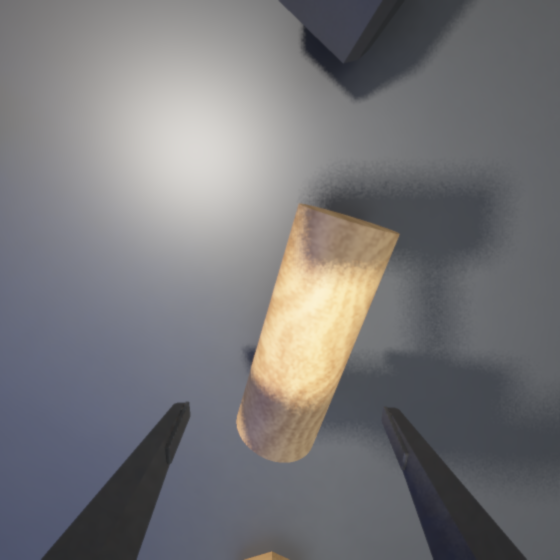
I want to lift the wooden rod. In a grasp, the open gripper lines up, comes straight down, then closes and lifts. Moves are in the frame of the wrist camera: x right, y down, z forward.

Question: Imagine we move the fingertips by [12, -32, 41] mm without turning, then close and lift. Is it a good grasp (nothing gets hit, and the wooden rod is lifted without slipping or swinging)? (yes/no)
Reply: yes

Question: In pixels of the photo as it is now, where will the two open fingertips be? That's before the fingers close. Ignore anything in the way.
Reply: [239, 308] and [377, 311]

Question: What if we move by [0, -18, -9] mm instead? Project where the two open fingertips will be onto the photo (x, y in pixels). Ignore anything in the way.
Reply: [182, 367] and [391, 372]

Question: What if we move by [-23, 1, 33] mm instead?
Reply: [164, 380] and [309, 383]

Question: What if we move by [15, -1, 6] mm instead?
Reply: [234, 398] and [415, 402]

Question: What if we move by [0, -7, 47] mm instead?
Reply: [217, 355] and [350, 358]

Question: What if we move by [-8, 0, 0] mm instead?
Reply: [167, 408] and [359, 413]

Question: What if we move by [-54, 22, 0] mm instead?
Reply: [42, 467] and [232, 472]

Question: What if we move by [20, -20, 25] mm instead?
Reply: [251, 339] and [407, 343]

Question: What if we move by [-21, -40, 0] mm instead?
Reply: [132, 299] and [323, 303]
